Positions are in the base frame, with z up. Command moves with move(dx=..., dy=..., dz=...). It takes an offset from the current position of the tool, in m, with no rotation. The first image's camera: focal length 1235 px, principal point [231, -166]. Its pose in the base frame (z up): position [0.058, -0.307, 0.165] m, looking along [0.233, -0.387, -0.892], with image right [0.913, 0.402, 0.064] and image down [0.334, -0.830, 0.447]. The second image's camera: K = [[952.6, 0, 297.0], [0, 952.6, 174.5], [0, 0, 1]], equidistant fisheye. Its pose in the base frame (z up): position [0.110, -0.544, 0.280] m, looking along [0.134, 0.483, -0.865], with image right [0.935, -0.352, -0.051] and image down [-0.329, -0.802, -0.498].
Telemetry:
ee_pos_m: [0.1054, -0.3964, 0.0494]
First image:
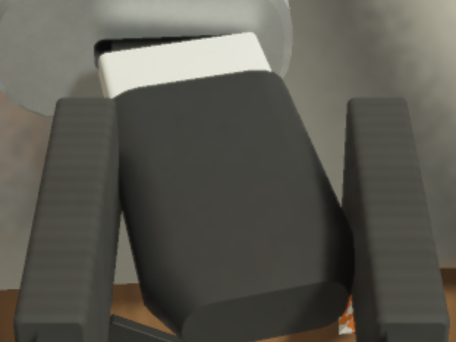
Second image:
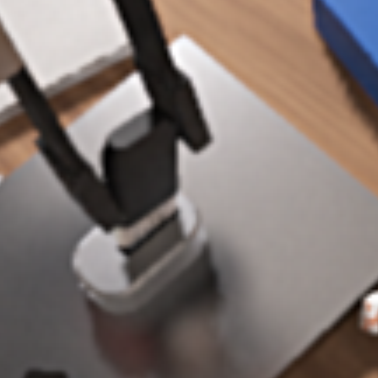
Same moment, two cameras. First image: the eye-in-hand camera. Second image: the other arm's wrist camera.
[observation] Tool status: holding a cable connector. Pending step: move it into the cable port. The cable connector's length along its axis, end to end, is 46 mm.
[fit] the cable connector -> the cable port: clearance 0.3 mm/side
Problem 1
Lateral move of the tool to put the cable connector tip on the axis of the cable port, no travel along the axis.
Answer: move(dx=0.0001, dy=-0.0010, dz=0.0000)
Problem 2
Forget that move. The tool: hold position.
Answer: move(dx=0.0000, dy=0.0000, dz=0.0000)
